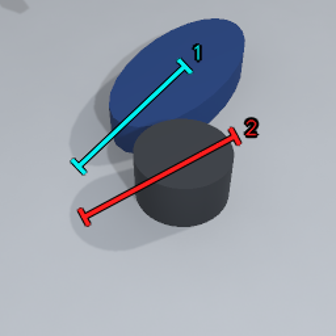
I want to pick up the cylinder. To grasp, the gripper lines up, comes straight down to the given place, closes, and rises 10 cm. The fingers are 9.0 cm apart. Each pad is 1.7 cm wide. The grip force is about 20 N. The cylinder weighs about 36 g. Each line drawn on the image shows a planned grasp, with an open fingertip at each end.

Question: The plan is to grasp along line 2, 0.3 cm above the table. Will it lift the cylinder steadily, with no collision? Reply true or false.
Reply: true
